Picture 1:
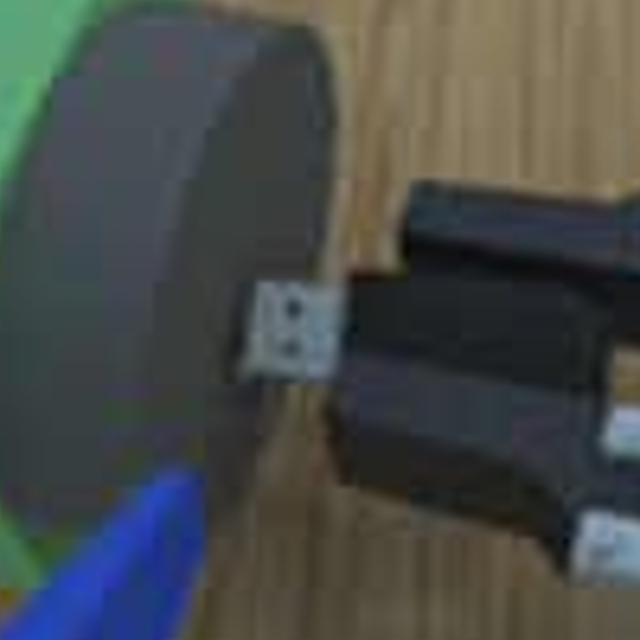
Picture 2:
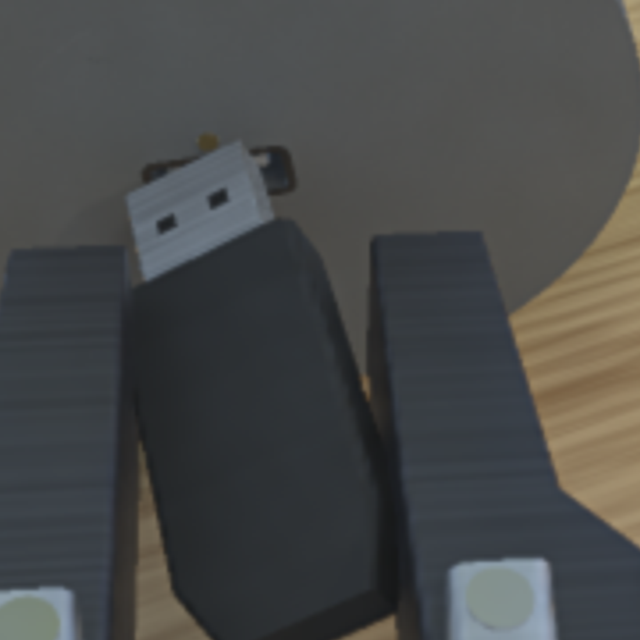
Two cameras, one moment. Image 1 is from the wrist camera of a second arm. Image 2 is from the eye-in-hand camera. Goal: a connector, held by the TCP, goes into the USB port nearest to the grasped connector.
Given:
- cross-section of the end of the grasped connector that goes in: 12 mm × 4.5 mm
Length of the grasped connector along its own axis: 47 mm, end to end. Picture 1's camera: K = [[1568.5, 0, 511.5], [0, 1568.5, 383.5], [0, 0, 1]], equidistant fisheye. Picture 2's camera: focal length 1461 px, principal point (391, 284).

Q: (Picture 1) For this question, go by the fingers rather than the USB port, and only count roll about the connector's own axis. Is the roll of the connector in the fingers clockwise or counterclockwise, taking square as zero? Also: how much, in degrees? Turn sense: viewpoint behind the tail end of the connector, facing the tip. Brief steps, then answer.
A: Across its tip, its midline runs from (246, 373) to (258, 284)
Square in the fingers, that would run from (244, 366) to (260, 292)
So it's rolled about 24° counterclockwise
Answer: counterclockwise, 24°
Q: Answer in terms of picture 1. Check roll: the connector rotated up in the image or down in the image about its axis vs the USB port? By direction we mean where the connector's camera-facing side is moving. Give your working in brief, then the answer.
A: Across its tip, its midline runs from (246, 373) to (258, 284)
Matched to the USB port, that would run from (244, 369) to (259, 288)
So it's rolled about 15° down in the image
Answer: down
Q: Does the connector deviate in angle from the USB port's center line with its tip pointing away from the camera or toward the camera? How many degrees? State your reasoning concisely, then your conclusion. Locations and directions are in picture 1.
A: If it were straight, the connector would be seen about 75° from end-on
It's seen about 80° from end-on
Its tail end leans 80 - 75 = 5° away from the camera, so its tip points toward the camera
Answer: toward, 5°
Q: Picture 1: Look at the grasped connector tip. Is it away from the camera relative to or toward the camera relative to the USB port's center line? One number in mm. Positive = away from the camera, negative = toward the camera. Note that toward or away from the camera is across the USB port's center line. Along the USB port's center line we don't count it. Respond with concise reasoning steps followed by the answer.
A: Picture 1: tip at (252, 328), USB port at (239, 323)
Picture 2: tip at (191, 179), USB port at (219, 178)
Let g be the gap along the axis, d the offset away from picture 1's camera, and s the offset downward in picture 1
s ≈ 0.2 mm
In picture 1 it looks 1.8 mm out along the axis: 0.96 g + 0.27 d = 1.8
In picture 2 it looks -2.6 mm across the axis (right is positive): 0.58 d - 0.82 s = -2.6
Solving: g = 3.1 mm, d = -4.2 mm
Answer: -4.2
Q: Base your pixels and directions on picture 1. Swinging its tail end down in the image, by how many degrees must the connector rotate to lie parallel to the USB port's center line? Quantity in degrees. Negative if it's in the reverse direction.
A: 9
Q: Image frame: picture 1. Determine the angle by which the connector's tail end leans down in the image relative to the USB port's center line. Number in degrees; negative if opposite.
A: -9
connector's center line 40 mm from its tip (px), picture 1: (557, 357)
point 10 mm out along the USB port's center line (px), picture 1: (309, 341)
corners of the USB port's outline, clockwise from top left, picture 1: (252, 274), (257, 293), (226, 373), (220, 355)
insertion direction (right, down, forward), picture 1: [-0.96, -0.24, 0.10]
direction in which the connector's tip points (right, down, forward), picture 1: [-1.00, -0.10, 0.00]
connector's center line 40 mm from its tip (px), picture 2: (290, 552)
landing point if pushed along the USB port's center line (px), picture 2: (191, 156)
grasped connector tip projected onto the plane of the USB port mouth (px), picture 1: (230, 323)
